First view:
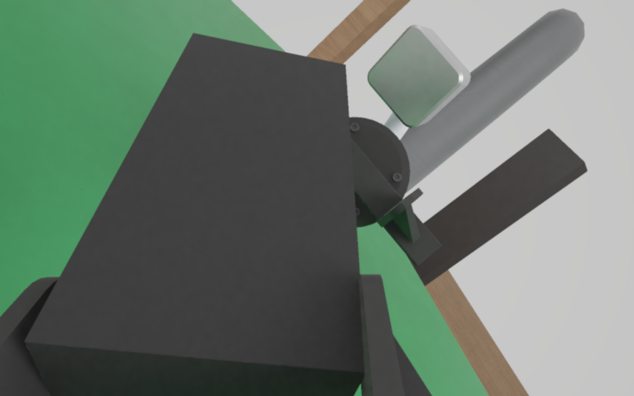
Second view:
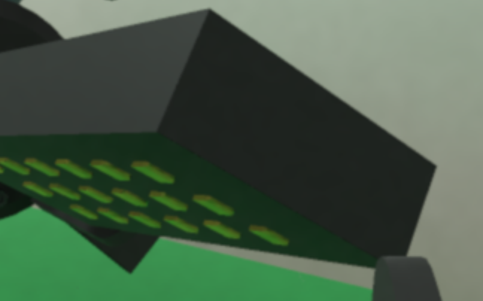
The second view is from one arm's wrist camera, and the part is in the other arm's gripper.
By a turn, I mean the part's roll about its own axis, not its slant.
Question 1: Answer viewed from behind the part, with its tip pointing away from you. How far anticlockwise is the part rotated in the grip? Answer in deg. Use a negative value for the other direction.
-12.2
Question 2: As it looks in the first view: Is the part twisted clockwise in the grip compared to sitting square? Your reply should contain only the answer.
yes
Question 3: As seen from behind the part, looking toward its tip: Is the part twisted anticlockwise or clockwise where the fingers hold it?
clockwise
